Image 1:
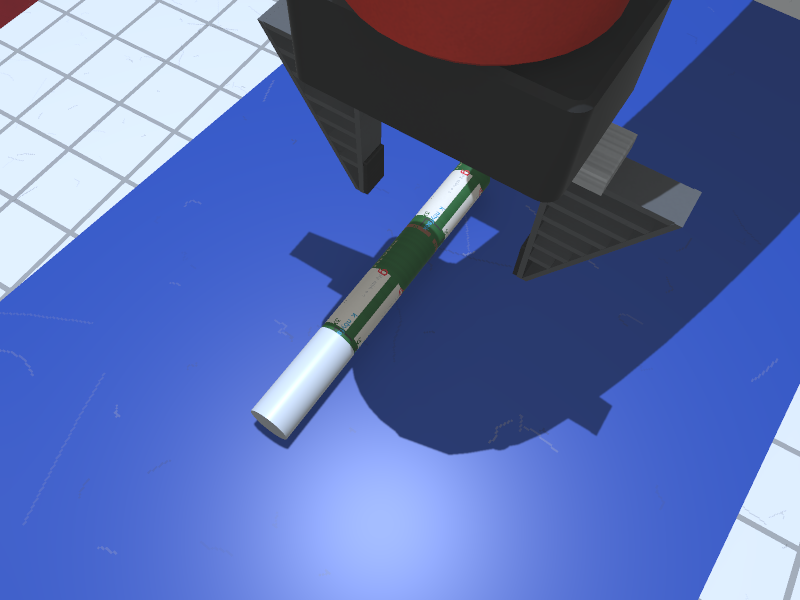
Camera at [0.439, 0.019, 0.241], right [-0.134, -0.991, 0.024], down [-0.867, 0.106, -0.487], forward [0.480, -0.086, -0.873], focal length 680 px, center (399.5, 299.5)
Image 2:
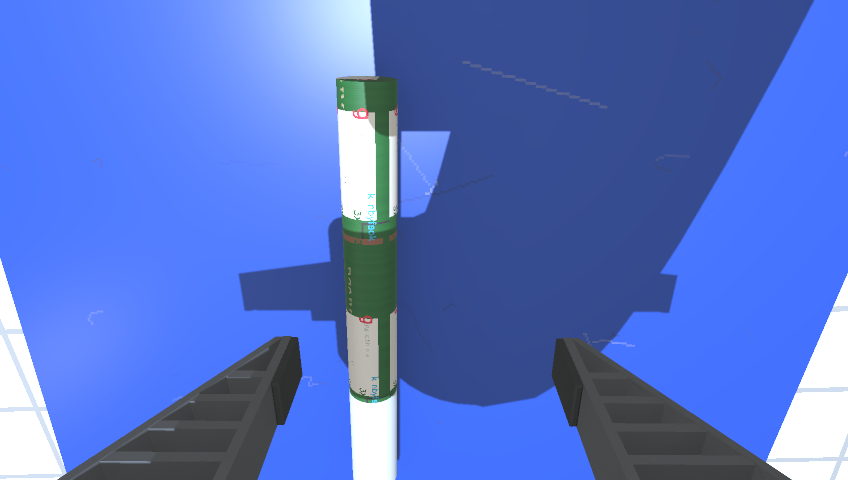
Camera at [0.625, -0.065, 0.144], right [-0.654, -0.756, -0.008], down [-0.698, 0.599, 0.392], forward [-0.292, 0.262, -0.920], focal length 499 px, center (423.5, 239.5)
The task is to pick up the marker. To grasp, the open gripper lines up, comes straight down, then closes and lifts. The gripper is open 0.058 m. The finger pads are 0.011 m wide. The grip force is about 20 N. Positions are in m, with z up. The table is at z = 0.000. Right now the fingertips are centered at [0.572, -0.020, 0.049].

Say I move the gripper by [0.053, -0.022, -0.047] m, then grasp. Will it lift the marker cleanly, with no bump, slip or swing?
Yes.

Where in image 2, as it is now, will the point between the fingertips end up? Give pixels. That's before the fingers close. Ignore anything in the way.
[360, 88]

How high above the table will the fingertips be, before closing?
0.002 m
